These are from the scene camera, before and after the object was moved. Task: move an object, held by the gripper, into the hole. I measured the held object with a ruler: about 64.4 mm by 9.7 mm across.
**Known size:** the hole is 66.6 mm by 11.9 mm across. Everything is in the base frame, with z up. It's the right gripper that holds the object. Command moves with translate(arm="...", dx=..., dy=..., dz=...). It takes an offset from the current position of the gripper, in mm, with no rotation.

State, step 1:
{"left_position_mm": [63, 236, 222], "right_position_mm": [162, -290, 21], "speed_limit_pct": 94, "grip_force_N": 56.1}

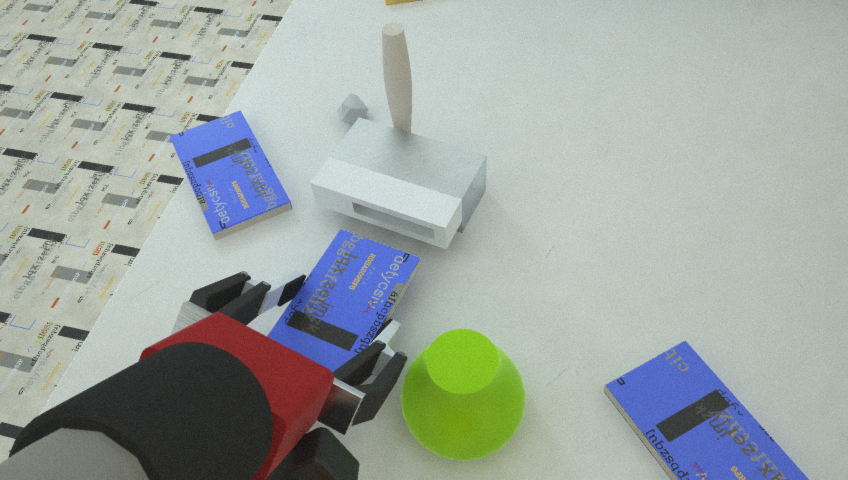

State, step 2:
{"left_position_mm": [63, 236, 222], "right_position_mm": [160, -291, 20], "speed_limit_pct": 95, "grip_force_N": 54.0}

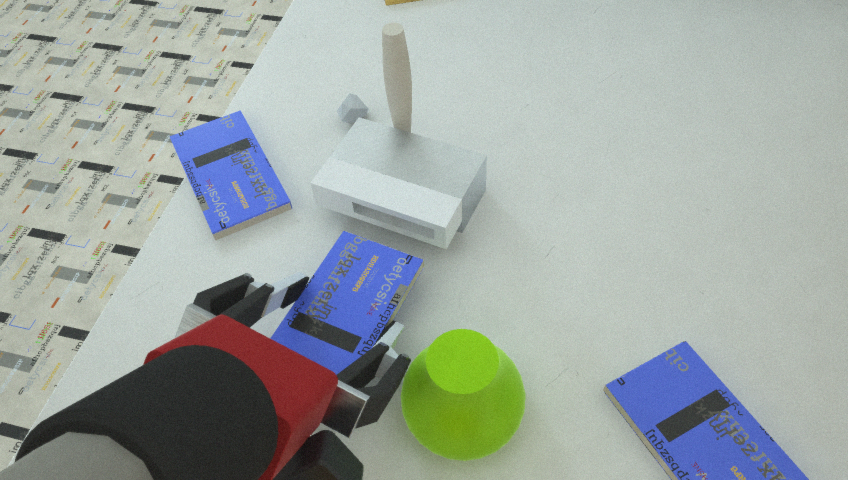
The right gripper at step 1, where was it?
[162, -290, 21]

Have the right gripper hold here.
translate(arm="right", dx=0, dy=0, dz=0)
